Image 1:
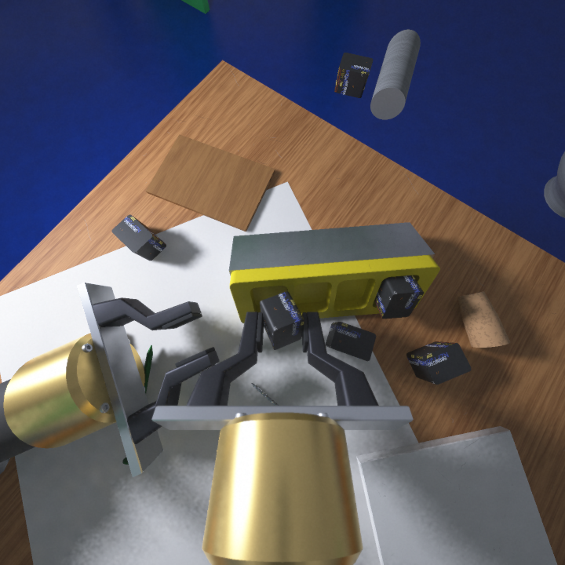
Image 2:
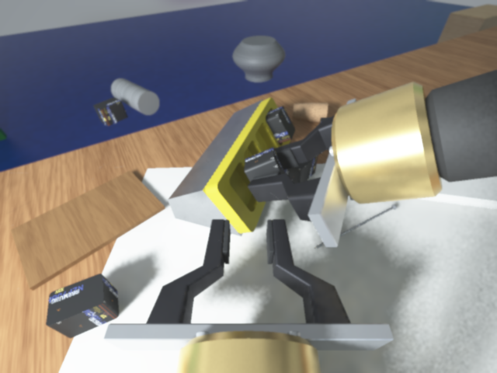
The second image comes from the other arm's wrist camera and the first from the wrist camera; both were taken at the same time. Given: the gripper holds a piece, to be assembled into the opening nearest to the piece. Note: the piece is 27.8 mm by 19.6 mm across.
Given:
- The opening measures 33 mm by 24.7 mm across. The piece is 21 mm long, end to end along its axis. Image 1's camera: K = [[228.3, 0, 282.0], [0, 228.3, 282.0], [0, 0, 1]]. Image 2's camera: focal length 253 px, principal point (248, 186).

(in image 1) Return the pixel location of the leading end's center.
(274, 308)
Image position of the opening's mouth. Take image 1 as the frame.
(270, 302)
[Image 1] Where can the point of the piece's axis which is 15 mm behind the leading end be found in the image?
(284, 326)
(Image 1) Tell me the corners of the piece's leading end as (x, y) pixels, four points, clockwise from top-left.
(259, 301), (289, 290), (287, 313), (262, 323)
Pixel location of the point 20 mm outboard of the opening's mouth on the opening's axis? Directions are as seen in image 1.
(271, 327)
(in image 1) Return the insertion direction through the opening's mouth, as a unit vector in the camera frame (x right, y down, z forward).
[-0.06, -0.73, 0.68]
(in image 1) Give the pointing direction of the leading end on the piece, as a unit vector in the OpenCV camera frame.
[-0.41, -0.72, 0.56]
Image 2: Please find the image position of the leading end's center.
(253, 179)
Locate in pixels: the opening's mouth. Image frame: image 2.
(246, 186)
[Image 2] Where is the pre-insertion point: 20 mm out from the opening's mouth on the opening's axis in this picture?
(269, 181)
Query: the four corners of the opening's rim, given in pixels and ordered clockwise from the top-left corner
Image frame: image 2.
(240, 159), (262, 191), (252, 214), (227, 181)
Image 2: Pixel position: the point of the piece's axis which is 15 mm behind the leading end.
(272, 171)
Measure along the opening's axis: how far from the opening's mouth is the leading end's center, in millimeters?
7 mm
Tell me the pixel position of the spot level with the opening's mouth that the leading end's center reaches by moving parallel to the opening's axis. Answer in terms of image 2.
(245, 181)
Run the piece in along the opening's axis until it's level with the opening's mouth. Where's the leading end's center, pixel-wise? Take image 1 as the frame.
(274, 299)
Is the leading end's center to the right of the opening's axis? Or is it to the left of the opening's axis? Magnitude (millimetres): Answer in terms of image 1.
right, 3 mm
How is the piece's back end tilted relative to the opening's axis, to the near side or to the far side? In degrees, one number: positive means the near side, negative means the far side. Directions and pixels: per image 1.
-4
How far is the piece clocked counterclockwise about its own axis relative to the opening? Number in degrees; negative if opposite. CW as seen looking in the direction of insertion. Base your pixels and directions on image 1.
-3
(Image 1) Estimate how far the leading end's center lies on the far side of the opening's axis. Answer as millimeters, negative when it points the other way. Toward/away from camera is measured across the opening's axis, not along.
-3
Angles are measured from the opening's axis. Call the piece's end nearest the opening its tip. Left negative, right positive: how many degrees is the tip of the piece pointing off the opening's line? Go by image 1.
-21°
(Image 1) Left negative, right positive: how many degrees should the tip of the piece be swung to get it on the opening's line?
21°
